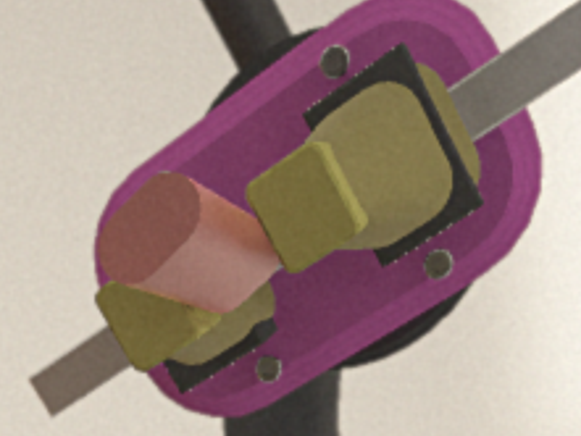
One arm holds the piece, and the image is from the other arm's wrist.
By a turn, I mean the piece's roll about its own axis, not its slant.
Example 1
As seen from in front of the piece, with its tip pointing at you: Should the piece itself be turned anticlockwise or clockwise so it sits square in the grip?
clockwise
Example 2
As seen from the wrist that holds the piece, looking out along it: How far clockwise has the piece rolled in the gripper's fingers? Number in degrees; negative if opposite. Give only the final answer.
10
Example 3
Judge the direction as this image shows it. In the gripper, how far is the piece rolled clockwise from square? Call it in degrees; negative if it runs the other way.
-10
